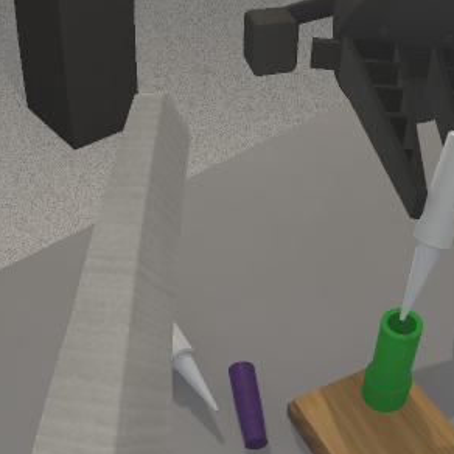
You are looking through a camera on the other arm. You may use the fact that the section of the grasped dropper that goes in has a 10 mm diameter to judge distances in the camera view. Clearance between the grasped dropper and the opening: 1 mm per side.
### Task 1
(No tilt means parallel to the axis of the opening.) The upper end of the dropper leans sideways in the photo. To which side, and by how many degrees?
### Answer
Right, 7°
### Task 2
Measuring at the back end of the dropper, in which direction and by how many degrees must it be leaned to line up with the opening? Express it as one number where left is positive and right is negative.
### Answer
+7°
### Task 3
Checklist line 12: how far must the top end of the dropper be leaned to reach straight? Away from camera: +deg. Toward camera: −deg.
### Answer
-23°
